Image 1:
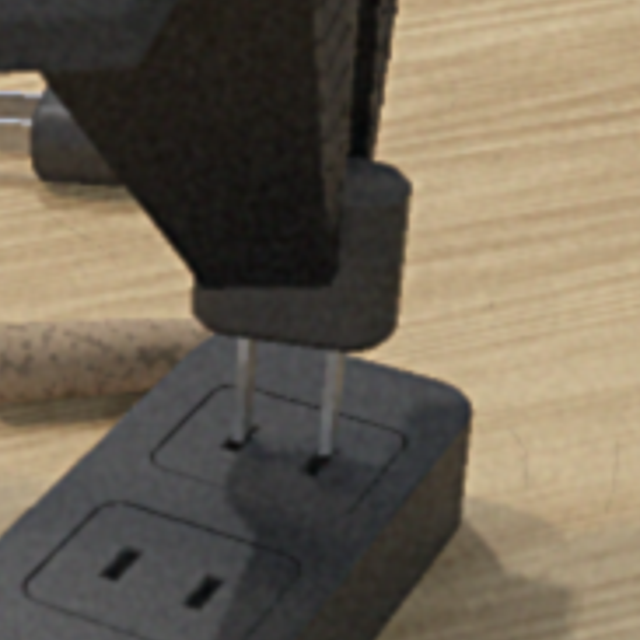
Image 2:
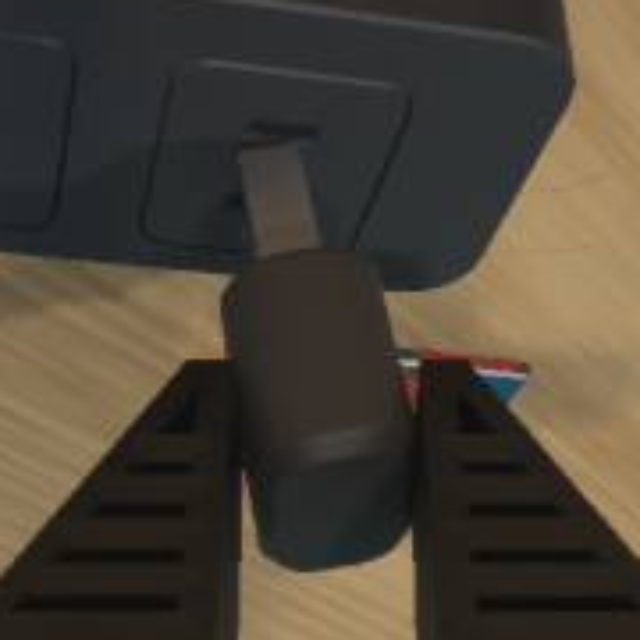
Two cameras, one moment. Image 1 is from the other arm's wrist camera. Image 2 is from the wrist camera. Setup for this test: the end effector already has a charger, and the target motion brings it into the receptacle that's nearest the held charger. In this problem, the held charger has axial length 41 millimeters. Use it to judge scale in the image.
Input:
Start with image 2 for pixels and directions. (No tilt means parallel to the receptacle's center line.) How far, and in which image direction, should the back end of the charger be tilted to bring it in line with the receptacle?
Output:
8° to the left
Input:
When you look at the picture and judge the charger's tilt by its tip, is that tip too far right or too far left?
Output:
The tip is too far left.
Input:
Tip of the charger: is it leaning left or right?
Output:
Left.
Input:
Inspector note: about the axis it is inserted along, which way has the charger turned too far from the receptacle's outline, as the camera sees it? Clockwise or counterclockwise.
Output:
counterclockwise
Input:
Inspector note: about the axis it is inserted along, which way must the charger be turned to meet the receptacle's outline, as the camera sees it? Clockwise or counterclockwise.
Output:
clockwise
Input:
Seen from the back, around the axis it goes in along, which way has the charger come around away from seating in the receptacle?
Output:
Counterclockwise
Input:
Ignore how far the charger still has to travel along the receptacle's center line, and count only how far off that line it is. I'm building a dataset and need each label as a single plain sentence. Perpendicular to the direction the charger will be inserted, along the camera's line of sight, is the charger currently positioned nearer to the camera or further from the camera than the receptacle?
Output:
It is positioned further from the camera.
